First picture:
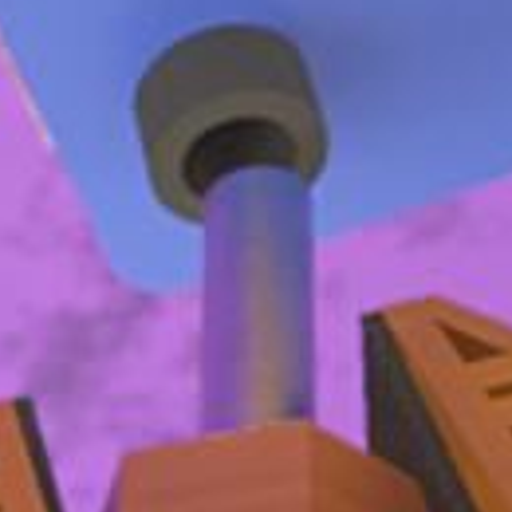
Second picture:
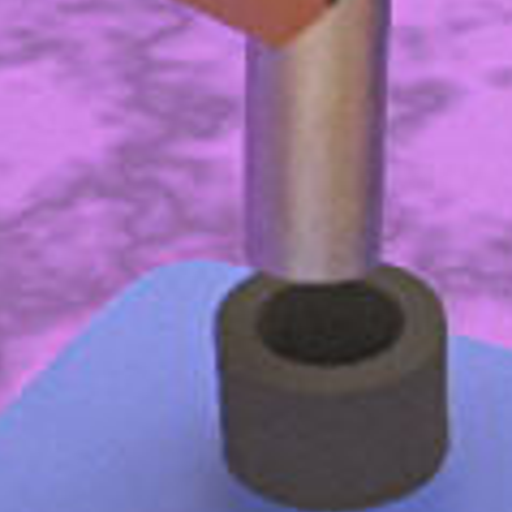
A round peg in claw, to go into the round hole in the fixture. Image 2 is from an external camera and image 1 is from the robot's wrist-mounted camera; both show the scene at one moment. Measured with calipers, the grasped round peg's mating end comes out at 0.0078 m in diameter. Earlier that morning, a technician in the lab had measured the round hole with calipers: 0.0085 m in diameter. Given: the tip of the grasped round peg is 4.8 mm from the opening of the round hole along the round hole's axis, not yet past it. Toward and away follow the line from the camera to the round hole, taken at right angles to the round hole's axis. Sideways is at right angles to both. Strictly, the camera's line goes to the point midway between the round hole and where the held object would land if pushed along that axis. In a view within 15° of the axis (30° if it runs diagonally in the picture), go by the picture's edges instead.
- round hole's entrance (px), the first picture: x=238, y=161
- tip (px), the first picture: x=257, y=204
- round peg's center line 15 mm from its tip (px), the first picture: x=257, y=354
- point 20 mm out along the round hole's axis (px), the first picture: x=288, y=338
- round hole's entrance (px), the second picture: x=329, y=322
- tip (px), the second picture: x=312, y=252
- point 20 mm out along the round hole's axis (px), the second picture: x=314, y=9
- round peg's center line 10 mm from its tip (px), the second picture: x=316, y=81
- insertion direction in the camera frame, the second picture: [-0.03, 0.69, 0.72]
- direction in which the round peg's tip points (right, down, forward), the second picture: [-0.08, 0.81, 0.58]
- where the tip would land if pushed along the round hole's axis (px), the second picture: x=315, y=322
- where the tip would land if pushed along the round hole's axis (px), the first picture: x=246, y=165
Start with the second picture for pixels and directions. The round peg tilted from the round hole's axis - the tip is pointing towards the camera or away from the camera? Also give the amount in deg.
10° towards
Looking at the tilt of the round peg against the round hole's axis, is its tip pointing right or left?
left
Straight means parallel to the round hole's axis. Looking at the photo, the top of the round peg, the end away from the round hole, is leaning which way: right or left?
right
